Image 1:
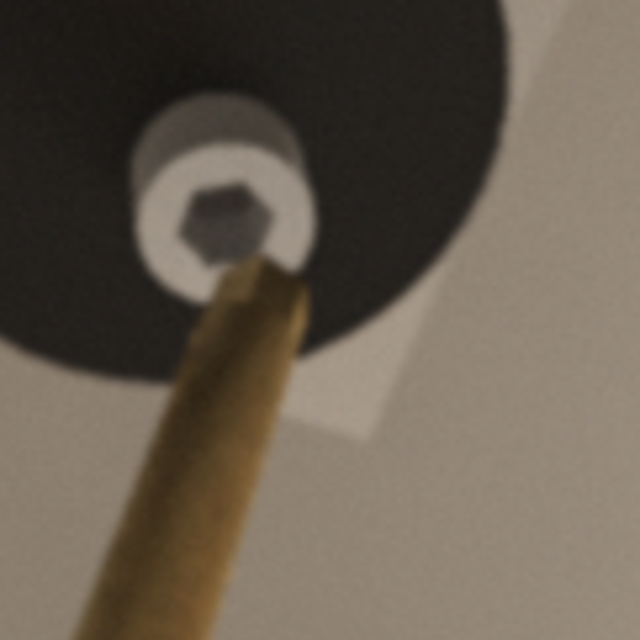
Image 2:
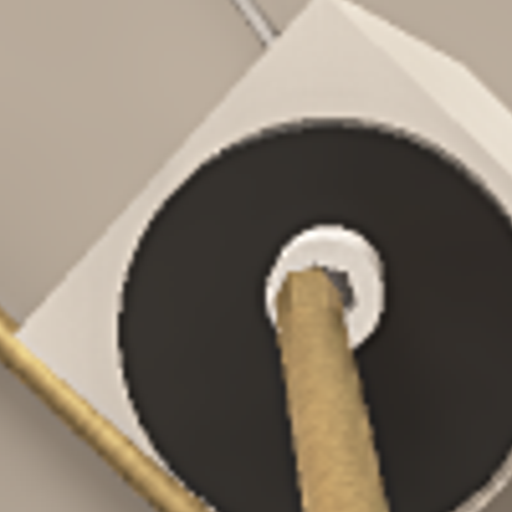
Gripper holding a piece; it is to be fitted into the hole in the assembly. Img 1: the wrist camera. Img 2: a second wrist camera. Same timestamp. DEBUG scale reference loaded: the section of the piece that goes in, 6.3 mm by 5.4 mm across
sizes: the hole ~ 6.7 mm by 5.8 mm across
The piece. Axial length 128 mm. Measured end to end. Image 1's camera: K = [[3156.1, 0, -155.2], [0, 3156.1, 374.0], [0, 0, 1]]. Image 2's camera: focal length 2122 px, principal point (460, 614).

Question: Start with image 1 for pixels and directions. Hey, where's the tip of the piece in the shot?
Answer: (262, 297)

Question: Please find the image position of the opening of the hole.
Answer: (225, 225)

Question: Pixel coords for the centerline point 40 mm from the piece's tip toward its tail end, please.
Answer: (176, 543)

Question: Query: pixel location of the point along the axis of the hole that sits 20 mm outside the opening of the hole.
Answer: (251, 366)

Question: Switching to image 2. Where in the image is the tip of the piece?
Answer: (306, 295)

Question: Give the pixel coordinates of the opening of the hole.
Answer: (324, 296)

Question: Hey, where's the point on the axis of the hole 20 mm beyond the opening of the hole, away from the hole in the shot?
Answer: (310, 333)

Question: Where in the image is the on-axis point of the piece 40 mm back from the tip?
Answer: (340, 479)

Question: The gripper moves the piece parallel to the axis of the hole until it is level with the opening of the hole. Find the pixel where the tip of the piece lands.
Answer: (312, 281)

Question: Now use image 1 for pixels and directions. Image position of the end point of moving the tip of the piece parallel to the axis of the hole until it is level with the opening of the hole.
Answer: (250, 238)

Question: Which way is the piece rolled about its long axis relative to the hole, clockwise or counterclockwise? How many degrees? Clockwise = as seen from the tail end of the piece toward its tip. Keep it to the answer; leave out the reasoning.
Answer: counterclockwise, 17 deg

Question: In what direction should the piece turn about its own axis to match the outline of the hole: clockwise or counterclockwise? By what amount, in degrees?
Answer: clockwise, 17 deg

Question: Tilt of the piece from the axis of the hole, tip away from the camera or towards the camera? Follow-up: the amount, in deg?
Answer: away, 10 deg

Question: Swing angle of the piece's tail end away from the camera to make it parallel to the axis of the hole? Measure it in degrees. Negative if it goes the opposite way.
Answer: +10

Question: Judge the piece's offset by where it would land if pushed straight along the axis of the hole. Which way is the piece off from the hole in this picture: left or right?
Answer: right

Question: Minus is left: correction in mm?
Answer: -1.4 mm

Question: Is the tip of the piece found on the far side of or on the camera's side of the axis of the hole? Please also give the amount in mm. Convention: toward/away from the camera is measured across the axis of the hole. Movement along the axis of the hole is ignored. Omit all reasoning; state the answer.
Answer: far side, 1.3 mm

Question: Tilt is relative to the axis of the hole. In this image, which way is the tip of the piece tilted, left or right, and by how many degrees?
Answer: Right, 10 degrees

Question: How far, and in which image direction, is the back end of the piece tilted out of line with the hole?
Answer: 10° to the left

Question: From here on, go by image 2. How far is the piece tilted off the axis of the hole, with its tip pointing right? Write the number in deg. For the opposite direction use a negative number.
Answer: -7

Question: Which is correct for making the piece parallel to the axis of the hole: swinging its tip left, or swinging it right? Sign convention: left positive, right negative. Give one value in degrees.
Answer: -7
